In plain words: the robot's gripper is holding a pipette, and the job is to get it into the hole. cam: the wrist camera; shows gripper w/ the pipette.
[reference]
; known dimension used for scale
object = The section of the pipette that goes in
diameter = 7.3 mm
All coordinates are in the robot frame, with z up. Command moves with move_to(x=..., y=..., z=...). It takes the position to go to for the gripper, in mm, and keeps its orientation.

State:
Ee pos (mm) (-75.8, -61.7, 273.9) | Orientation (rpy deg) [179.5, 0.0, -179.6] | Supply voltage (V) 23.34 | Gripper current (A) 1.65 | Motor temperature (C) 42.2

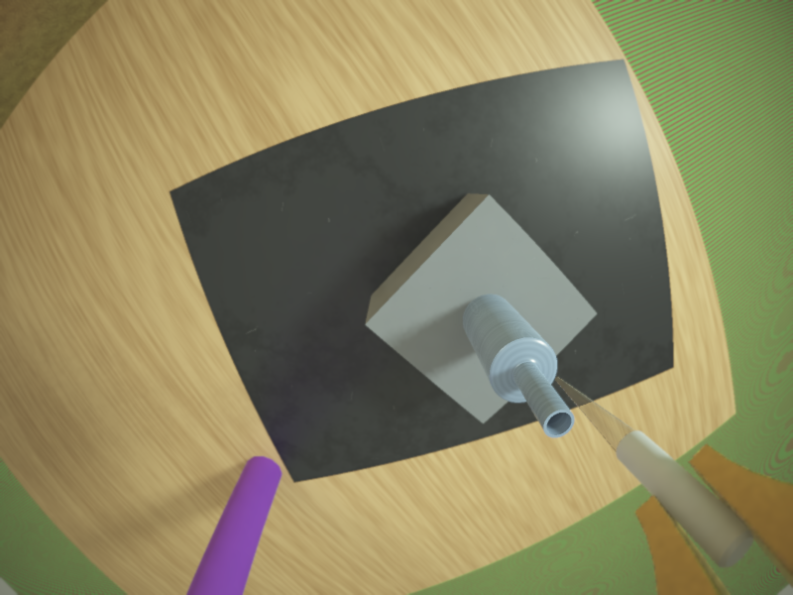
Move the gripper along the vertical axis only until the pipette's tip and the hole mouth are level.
move_to(x=-75.8, y=-61.7, z=263.6)

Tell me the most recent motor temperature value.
42.2 C

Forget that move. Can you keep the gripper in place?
move_to(x=-75.8, y=-61.7, z=273.9)
